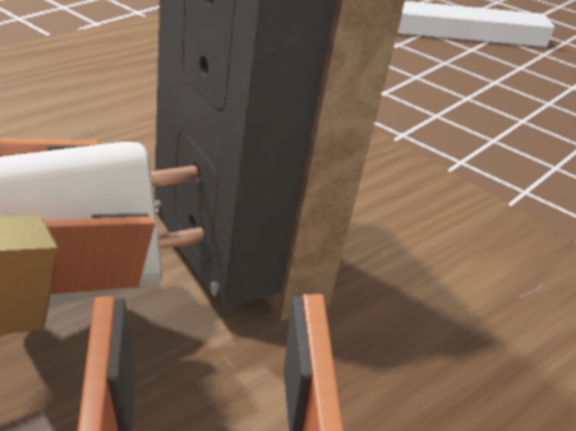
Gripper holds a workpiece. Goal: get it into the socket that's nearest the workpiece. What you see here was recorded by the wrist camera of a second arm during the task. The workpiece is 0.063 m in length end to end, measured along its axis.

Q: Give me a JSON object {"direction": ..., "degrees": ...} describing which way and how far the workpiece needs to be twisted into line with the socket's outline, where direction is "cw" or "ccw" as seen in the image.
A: {"direction": "cw", "degrees": 26.9}
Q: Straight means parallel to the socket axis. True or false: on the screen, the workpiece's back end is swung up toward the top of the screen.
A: True
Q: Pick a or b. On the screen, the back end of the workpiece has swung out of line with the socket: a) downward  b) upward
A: b
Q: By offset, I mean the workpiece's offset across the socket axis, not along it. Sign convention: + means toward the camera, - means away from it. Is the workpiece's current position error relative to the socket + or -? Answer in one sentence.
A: The error is +.
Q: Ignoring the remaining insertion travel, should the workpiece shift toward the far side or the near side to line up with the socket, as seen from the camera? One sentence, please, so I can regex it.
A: It should shift toward the far side.
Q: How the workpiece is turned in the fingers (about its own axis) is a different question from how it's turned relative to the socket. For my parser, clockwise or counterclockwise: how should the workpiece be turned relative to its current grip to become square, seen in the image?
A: clockwise
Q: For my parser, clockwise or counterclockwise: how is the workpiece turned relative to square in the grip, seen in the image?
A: counterclockwise
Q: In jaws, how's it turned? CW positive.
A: -27.2°
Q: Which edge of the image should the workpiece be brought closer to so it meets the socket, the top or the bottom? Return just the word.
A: top
